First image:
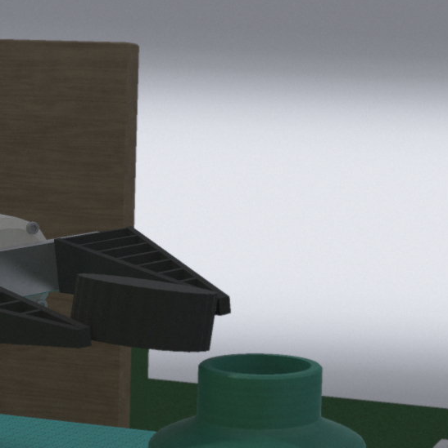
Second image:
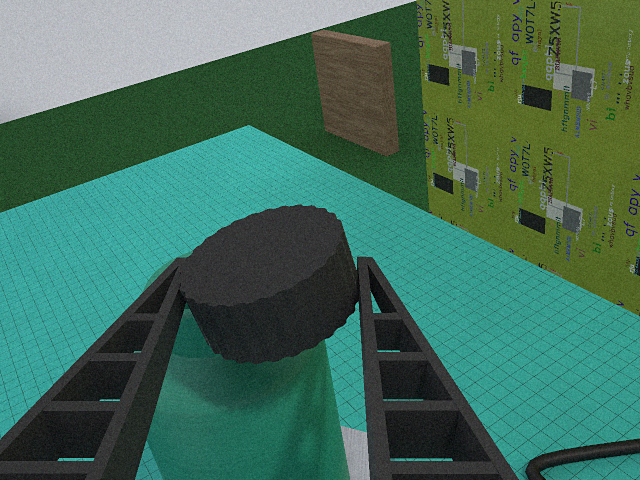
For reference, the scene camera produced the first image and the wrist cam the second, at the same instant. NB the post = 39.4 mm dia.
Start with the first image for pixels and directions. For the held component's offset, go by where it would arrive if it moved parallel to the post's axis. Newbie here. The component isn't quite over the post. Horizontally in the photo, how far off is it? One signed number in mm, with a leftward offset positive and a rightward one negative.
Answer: +38 mm

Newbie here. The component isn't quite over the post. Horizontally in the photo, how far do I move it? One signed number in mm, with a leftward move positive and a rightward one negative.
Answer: -38 mm

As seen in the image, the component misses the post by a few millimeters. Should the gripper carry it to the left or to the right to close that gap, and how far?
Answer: To the right, 38 mm

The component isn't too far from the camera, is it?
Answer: Yes, it is.

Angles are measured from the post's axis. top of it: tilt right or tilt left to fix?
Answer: left

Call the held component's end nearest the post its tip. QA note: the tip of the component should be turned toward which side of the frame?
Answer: Right

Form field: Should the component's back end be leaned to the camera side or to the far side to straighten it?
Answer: The back end should be leaned 4° to the camera side.

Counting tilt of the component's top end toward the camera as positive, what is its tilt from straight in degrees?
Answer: -4°
